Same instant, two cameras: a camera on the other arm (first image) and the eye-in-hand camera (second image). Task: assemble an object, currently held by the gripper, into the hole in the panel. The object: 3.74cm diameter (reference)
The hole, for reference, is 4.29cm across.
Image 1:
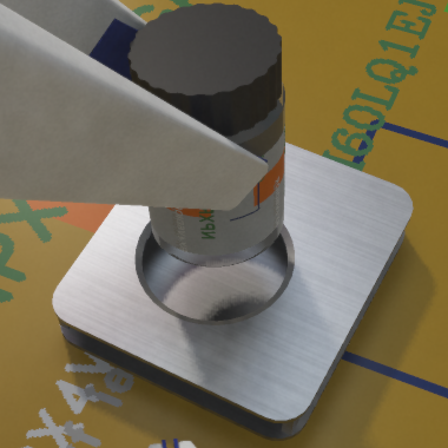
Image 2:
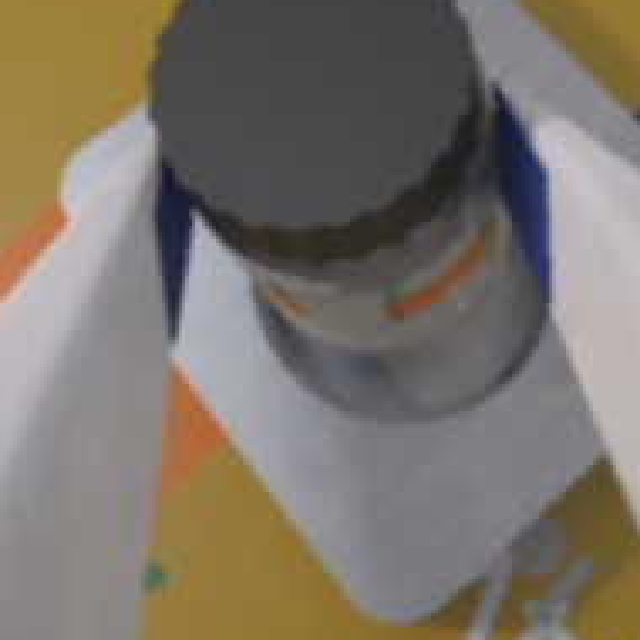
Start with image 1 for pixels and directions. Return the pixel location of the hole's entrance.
(214, 255)
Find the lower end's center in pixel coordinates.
(217, 222)
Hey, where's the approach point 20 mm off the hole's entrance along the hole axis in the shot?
(213, 213)
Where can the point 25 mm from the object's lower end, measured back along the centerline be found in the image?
(212, 152)
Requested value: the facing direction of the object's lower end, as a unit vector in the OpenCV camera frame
[0.09, 0.56, 0.82]
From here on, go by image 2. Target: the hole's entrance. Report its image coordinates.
(401, 266)
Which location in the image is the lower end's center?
(382, 230)
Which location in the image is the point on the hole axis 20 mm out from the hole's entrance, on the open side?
(405, 227)
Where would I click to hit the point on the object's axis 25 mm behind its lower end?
(354, 171)
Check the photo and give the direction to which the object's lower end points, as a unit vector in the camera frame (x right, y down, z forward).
[0.17, 0.45, 0.87]
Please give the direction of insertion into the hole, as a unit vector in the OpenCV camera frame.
[0.01, 0.45, 0.89]
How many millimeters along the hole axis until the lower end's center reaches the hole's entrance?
10.8 mm
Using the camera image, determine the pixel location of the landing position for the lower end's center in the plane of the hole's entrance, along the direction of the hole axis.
(381, 251)
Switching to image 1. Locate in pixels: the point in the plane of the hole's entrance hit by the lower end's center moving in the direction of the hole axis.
(217, 245)
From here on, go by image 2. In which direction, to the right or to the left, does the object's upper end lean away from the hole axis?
left
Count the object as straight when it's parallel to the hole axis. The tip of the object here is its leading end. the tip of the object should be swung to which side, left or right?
left
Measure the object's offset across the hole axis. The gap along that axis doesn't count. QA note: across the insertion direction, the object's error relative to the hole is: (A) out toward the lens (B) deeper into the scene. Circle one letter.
B
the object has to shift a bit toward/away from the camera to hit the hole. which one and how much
toward, 2.0 mm
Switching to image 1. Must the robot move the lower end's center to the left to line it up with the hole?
yes
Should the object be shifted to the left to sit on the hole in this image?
Yes
